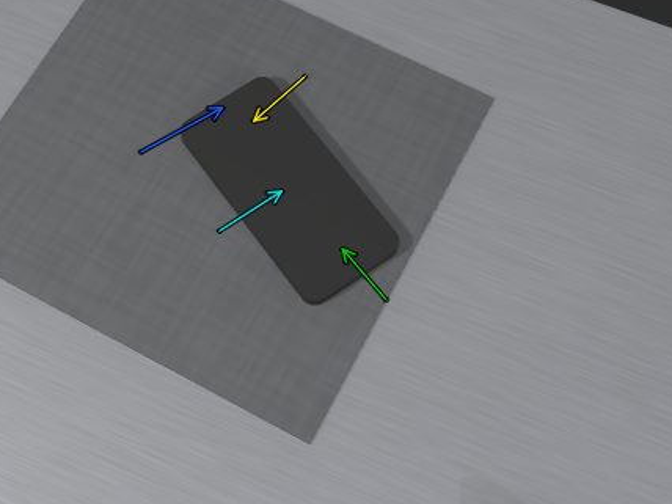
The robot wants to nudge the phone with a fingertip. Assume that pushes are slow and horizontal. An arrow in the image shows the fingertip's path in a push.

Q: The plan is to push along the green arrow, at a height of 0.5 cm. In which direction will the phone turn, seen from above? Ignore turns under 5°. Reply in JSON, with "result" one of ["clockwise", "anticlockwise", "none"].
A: {"result": "none"}
